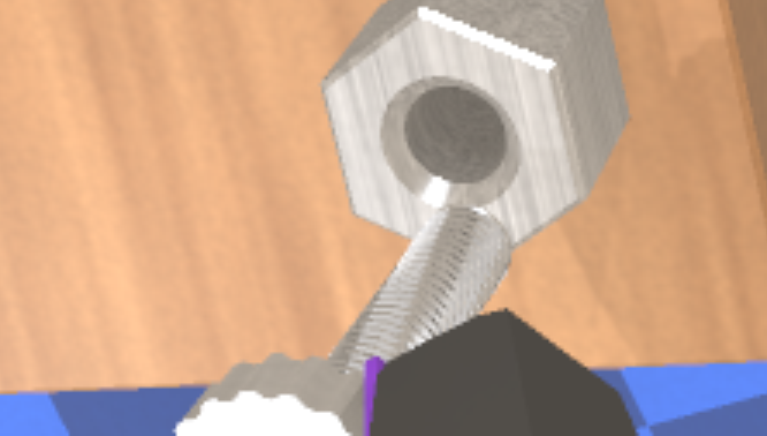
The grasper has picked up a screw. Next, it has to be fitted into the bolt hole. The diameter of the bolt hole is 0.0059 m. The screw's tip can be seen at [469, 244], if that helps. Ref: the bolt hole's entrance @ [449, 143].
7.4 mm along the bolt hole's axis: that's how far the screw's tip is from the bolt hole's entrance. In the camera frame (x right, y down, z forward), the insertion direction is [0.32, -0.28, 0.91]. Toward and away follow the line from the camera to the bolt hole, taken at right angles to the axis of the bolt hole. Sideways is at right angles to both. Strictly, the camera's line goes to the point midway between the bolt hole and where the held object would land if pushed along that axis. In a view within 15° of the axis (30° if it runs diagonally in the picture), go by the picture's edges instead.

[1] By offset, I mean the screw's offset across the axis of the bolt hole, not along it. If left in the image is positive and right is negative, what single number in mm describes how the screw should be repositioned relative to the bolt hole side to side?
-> +3.7 mm

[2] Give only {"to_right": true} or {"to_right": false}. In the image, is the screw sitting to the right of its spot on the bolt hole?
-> {"to_right": true}

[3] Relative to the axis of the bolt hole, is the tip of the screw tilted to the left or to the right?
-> Right

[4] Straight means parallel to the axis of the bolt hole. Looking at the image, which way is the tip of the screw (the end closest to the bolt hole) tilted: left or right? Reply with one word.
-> right

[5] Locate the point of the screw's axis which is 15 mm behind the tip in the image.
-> [372, 383]

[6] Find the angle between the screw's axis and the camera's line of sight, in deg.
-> 32°

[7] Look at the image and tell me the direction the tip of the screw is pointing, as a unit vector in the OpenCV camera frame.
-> [0.35, -0.25, 0.90]

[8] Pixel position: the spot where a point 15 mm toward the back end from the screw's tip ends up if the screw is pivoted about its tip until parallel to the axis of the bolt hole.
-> [381, 391]

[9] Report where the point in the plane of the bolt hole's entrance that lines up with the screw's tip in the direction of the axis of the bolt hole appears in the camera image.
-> [506, 180]

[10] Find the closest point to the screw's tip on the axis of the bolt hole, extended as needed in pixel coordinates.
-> [409, 205]
